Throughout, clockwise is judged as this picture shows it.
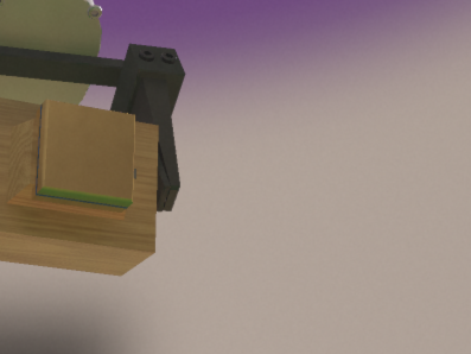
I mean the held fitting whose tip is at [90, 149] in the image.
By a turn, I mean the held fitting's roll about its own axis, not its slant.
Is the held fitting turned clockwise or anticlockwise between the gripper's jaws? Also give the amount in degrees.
4 degrees clockwise

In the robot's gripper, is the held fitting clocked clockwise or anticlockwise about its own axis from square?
clockwise
